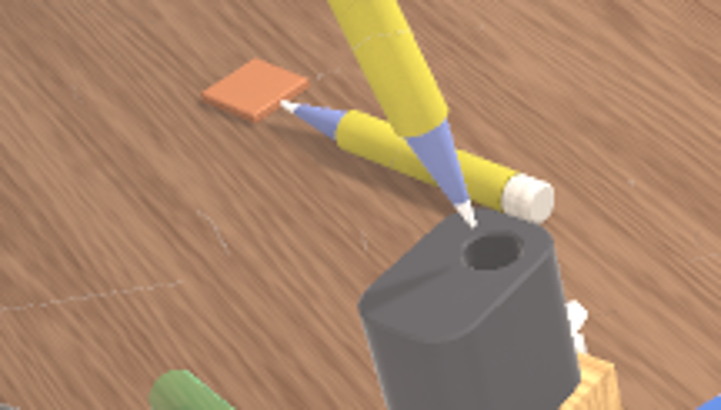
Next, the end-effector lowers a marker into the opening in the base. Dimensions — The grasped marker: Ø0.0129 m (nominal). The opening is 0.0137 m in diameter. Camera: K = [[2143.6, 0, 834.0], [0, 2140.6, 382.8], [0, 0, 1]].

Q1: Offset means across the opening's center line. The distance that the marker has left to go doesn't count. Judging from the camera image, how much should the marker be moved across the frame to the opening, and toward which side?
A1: 3 mm toward the right

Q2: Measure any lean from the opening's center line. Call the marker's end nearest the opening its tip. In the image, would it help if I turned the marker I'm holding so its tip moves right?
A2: No

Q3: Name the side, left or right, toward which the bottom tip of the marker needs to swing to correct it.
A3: left

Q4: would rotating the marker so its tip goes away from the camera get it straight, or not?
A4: yes

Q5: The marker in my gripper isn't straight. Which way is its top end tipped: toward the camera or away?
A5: Away from the camera.
